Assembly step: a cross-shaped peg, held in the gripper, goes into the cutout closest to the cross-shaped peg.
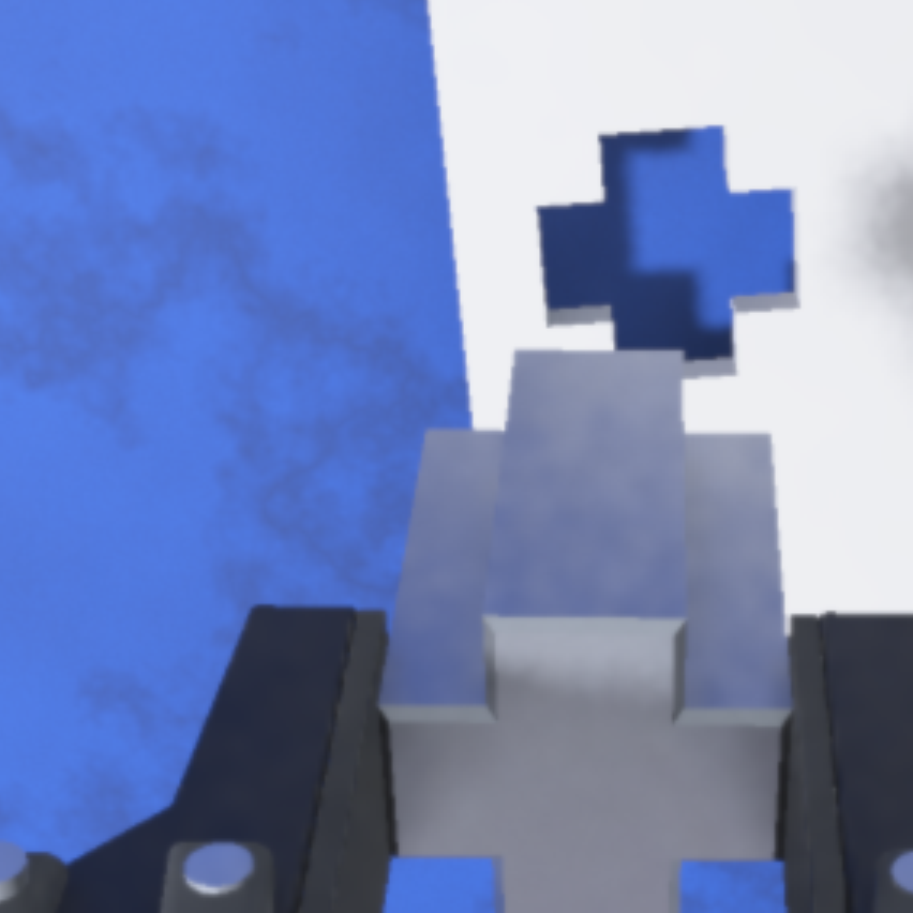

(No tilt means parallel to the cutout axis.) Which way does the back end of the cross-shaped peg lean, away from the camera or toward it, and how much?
Away from the camera, 7 degrees.
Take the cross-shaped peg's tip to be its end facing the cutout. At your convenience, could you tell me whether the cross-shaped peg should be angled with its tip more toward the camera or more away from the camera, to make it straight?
Away
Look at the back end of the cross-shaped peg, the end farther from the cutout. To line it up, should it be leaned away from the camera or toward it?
Toward it
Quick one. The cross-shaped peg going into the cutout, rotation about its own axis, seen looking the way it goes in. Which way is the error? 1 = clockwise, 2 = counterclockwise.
1
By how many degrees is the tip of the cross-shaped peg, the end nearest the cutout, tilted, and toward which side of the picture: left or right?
4° to the right
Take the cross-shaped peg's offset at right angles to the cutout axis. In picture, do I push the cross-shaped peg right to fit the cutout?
Yes
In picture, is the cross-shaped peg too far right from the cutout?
No
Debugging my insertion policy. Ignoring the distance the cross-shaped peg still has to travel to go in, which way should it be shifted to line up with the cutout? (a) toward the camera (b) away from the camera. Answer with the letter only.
b
